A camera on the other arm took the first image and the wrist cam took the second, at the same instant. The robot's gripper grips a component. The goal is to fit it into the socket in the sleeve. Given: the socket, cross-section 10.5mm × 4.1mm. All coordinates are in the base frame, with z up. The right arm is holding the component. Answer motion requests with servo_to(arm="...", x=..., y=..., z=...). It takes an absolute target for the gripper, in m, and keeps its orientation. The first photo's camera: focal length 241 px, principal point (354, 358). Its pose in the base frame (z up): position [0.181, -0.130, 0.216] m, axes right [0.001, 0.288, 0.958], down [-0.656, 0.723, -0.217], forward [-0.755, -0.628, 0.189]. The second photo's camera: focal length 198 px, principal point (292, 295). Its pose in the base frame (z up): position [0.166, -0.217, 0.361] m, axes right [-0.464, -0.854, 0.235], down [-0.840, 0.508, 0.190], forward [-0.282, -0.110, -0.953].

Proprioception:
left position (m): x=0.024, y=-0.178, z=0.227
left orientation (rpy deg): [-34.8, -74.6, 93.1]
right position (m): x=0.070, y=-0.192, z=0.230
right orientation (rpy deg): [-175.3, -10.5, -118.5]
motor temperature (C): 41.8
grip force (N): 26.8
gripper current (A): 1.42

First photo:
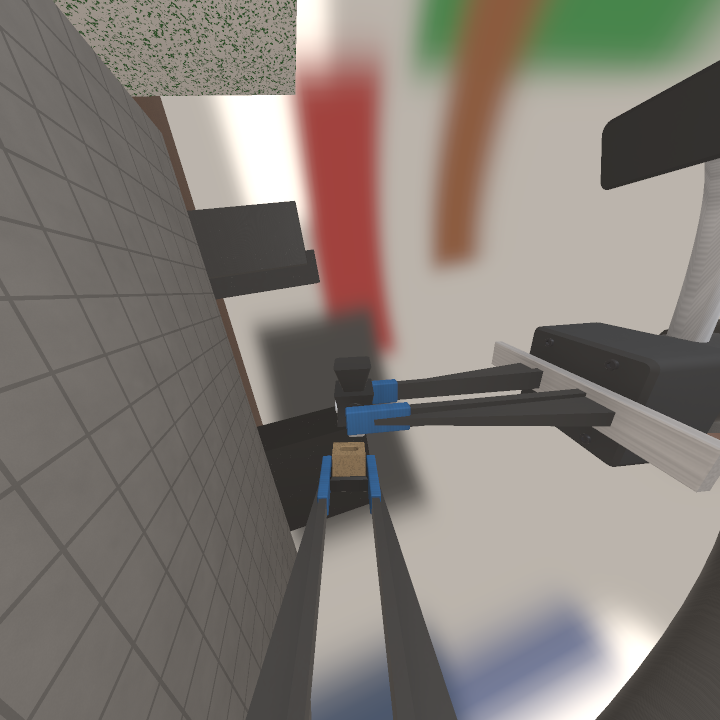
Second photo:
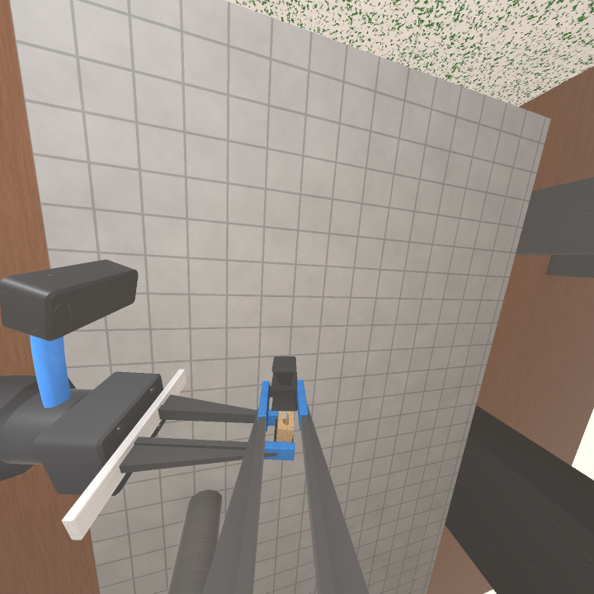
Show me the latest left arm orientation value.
[-34.8, -74.6, 93.1]

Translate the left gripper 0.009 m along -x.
servo_to(arm="left", x=0.015, y=-0.178, z=0.227)

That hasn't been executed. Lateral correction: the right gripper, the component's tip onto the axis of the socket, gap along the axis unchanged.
servo_to(arm="right", x=0.069, y=-0.195, z=0.226)
